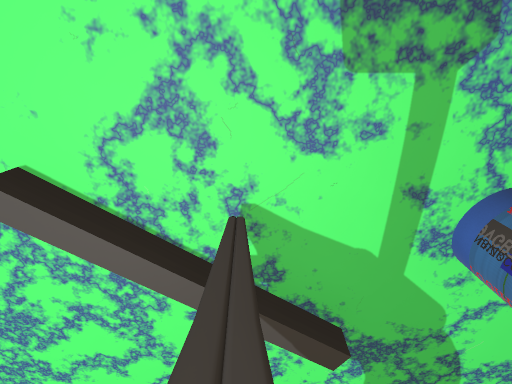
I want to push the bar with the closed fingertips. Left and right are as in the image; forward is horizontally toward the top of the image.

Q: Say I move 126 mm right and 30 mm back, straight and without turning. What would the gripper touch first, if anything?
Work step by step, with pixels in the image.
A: Path of the gripper's tip: (237, 222) to (437, 263)
Height above the table: 13 mm to 13 mm
Nothing is in the way.
Answer: Nothing
